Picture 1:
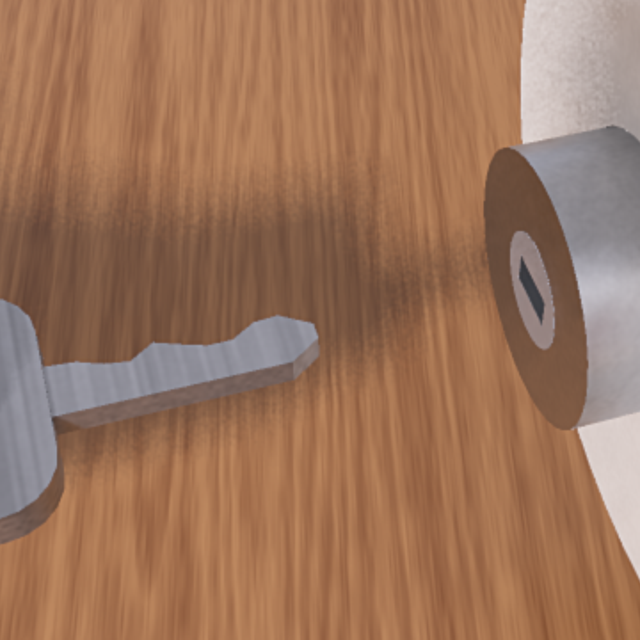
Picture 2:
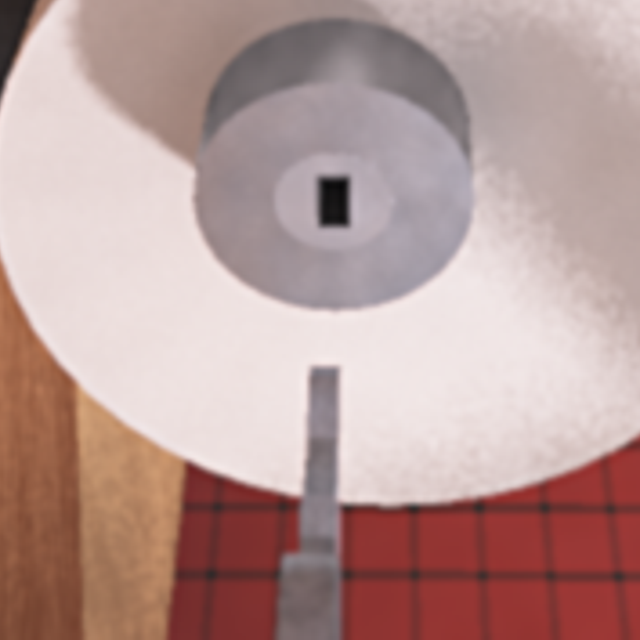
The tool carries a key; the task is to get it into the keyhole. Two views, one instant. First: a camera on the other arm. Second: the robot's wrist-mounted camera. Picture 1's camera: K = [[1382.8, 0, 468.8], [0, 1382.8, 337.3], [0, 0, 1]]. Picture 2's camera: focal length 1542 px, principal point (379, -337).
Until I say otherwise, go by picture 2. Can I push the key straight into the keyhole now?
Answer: Yes. It's lined up and straight, so push it straight in.
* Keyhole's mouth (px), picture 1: (531, 290)
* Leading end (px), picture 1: (316, 339)
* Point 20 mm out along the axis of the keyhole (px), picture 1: (336, 334)
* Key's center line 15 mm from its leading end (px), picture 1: (159, 375)
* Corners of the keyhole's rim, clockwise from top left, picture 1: (521, 254), (545, 303), (542, 326), (518, 277)
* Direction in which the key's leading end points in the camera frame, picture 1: [0.95, -0.22, 0.24]
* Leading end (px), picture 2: (325, 373)
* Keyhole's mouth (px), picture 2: (333, 201)
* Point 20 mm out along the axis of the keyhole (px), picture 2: (326, 355)
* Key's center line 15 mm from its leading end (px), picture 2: (319, 523)
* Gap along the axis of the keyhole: 22.0 mm
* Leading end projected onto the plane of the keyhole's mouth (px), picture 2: (333, 201)
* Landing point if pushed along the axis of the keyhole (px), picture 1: (531, 290)
